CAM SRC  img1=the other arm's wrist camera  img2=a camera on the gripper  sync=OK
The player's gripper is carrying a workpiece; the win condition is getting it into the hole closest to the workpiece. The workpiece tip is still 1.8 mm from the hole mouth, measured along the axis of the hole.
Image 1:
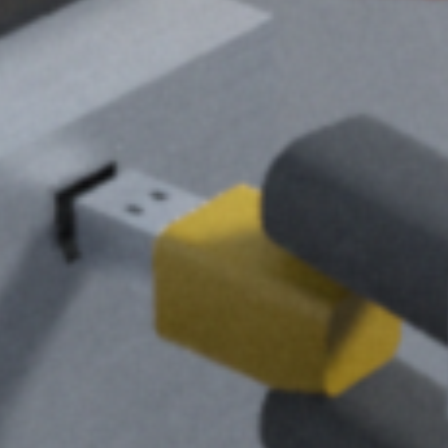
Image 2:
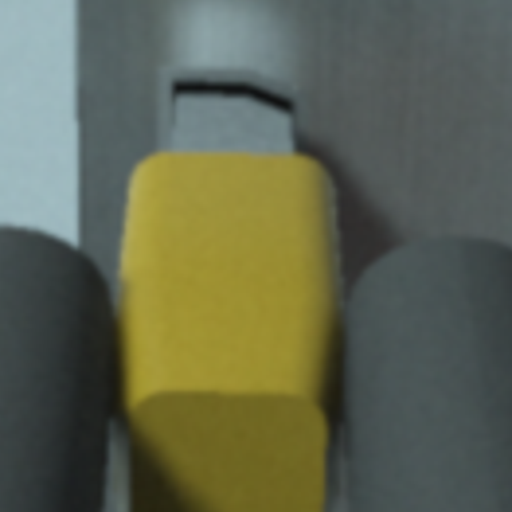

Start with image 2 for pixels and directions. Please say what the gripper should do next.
It's lined up and straight, so slide it straight in.
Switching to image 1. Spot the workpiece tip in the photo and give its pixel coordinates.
(102,220)
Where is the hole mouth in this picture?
(86,215)
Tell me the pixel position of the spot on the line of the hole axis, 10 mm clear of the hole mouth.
(165,249)
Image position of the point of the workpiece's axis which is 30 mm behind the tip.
(350,325)
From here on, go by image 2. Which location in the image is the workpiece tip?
(232,151)
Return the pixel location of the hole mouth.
(232,141)
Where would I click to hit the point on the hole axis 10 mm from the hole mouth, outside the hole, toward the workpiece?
(231,226)
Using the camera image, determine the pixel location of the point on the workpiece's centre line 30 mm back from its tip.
(226,470)
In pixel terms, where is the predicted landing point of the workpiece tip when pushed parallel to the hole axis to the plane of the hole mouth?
(232,137)
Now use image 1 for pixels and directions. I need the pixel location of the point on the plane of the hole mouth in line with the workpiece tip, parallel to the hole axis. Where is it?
(88,213)
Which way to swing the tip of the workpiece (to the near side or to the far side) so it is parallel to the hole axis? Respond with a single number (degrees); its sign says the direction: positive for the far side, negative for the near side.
0
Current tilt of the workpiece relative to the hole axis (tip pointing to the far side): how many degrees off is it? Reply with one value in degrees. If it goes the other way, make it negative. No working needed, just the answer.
0
